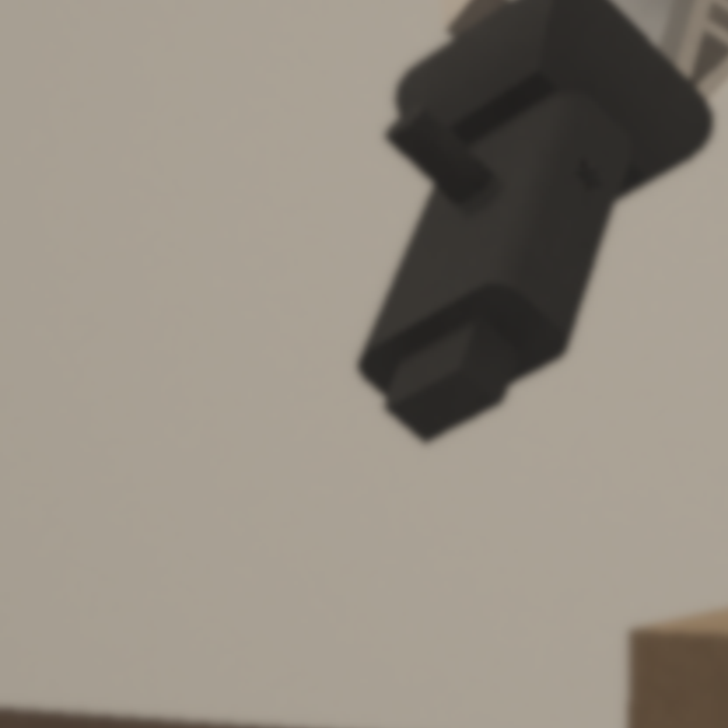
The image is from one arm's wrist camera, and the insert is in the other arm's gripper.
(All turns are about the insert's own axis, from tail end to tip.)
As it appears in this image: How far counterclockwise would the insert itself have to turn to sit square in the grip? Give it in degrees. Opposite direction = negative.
14
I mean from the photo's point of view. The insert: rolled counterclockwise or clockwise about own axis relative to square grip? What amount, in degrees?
14° clockwise
